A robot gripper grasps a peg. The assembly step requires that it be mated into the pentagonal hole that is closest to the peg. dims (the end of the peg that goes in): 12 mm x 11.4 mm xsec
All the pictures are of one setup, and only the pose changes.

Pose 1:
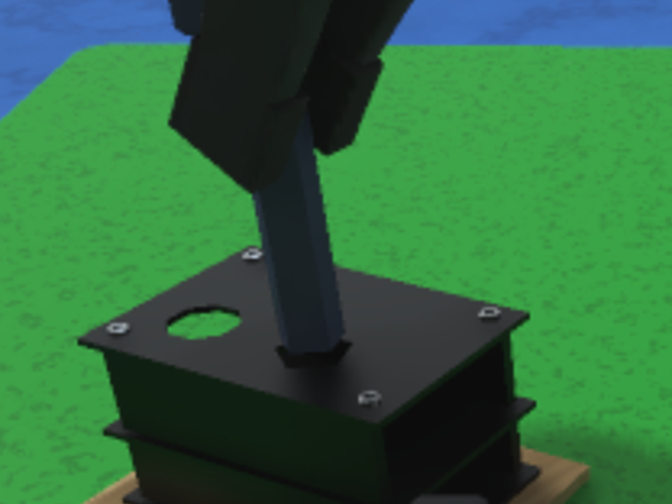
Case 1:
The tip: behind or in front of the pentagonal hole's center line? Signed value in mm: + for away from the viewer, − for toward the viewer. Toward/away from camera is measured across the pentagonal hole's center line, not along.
-0.1

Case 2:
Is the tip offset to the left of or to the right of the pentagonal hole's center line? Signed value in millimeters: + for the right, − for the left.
0.1

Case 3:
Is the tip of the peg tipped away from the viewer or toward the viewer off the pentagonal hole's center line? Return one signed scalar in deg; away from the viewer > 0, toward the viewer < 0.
0

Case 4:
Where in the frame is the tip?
[312, 339]

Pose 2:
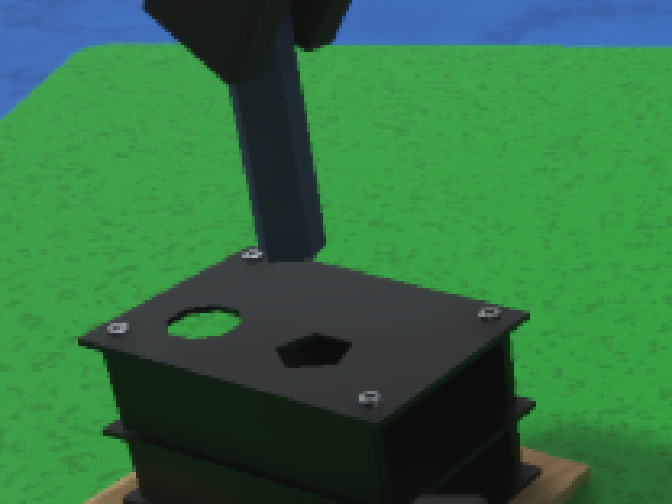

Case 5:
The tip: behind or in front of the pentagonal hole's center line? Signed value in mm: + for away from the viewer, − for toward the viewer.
-0.5

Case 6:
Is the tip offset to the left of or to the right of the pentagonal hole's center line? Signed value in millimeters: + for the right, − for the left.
-0.6

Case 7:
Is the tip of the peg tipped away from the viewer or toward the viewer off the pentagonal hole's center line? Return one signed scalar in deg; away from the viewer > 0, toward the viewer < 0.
0

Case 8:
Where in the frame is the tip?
[292, 249]

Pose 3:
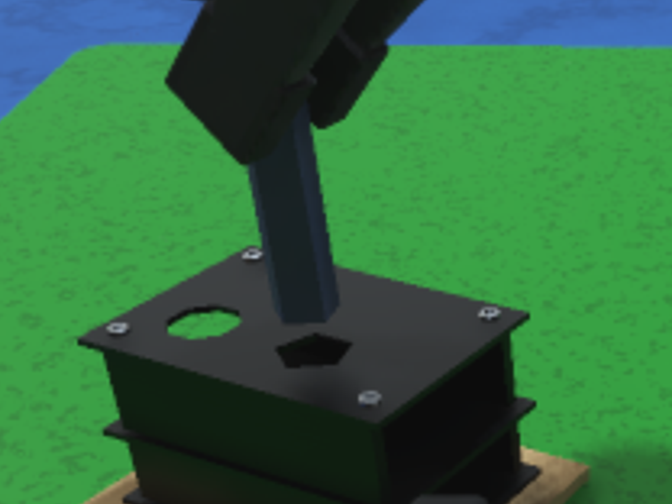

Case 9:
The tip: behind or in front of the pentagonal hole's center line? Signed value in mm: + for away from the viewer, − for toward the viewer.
0.0

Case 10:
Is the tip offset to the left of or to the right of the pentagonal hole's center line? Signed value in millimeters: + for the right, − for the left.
0.0

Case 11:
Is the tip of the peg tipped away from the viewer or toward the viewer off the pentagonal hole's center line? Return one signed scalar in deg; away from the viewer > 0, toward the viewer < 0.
0

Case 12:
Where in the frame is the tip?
[306, 311]

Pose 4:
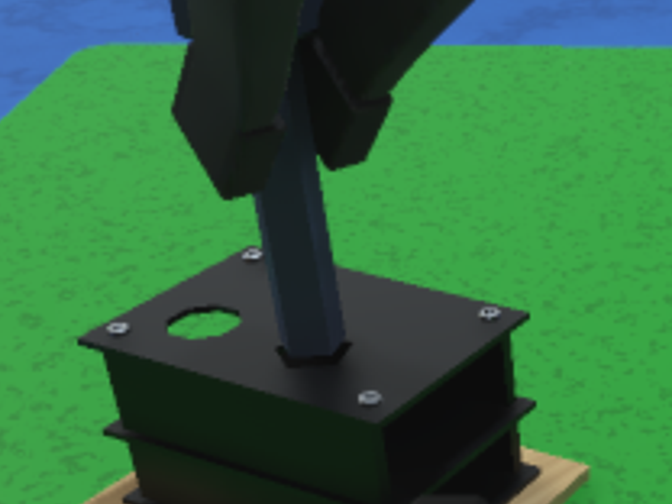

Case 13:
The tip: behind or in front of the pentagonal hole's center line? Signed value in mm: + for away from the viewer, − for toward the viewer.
-0.1

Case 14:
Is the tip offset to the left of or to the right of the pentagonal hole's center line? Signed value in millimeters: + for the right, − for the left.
0.1

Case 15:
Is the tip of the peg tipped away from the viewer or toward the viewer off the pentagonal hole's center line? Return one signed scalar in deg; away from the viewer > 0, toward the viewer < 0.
0

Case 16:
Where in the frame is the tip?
[312, 343]

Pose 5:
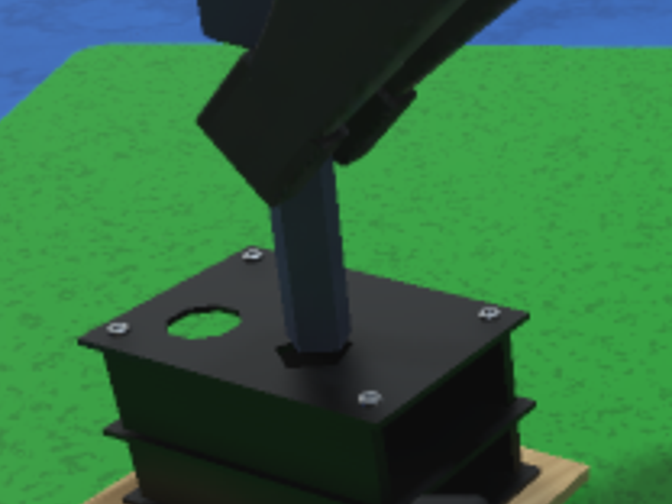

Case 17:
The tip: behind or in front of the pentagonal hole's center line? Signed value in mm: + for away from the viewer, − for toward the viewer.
1.6

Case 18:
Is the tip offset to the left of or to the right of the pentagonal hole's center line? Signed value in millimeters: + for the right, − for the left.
1.4

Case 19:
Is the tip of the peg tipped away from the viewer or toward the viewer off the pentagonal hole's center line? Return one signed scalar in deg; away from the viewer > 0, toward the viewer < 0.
4

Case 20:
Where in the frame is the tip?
[319, 338]

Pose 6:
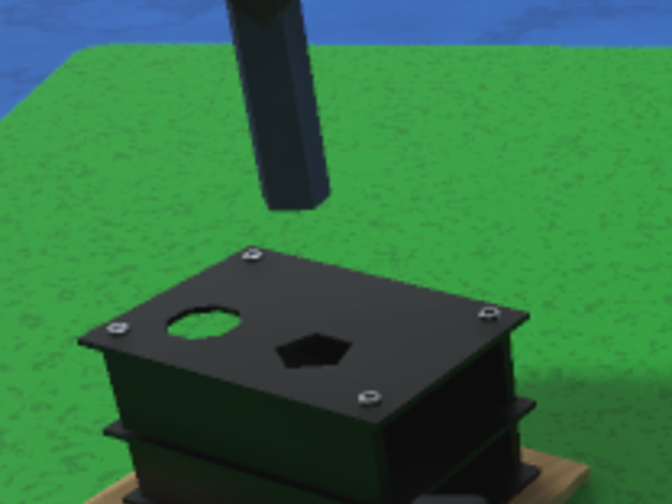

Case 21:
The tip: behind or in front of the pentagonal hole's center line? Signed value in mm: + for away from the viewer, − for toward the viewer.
-0.6

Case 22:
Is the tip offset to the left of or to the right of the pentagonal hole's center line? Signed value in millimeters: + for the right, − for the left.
1.5

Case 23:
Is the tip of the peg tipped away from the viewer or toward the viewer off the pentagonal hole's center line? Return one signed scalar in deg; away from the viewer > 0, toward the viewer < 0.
0

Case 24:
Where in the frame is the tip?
[295, 199]

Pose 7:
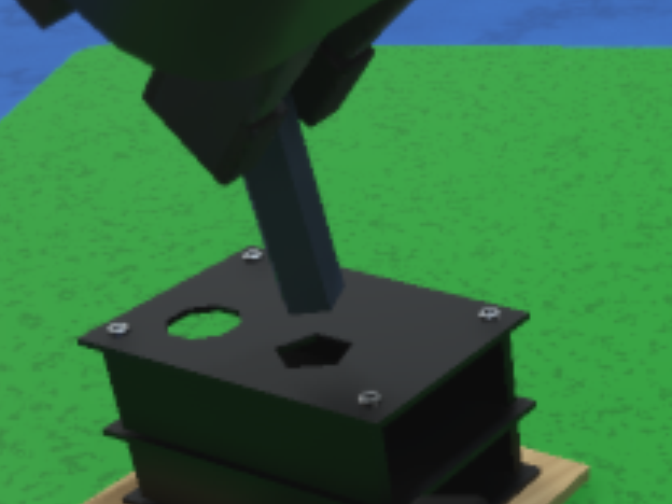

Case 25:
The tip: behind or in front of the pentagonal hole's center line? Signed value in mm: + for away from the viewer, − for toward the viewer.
-1.1

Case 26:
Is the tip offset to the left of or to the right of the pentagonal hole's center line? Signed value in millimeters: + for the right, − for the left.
1.4

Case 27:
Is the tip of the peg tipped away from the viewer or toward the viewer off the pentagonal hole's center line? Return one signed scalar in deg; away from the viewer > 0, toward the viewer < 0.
12

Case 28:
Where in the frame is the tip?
[311, 295]

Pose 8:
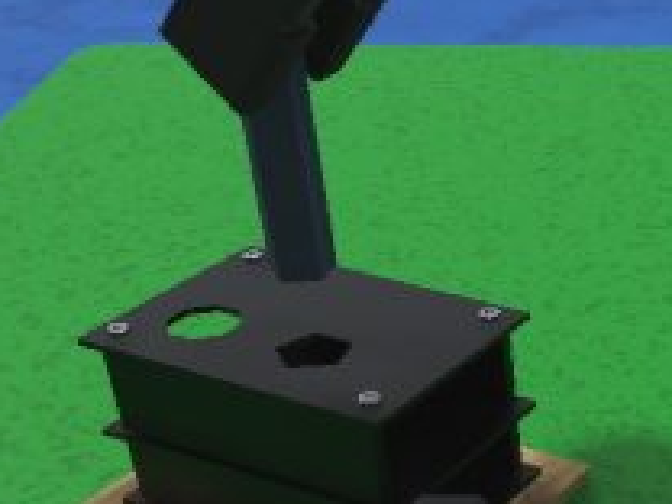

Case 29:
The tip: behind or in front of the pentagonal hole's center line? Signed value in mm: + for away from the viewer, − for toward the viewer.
0.5

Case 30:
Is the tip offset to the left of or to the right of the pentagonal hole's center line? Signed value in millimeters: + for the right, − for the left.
0.6

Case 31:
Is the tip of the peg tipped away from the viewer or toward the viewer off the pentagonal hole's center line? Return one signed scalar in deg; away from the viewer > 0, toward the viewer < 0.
0

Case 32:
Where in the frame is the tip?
[303, 270]
